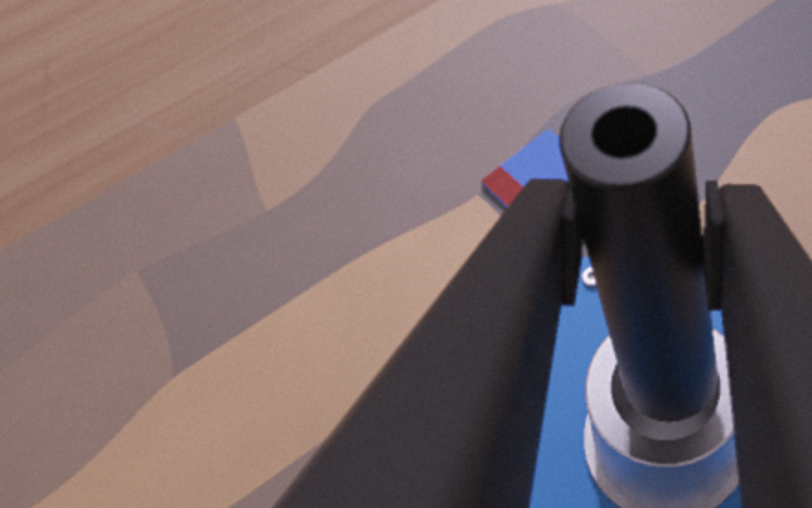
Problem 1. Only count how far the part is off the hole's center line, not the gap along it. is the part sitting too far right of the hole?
yes
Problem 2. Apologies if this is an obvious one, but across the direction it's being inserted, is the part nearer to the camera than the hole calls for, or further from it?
nearer
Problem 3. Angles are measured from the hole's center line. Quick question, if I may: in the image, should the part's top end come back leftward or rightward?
It should come back 4.0° rightward.
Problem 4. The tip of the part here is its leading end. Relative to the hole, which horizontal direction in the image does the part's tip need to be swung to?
Left
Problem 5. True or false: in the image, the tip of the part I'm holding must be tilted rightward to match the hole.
False
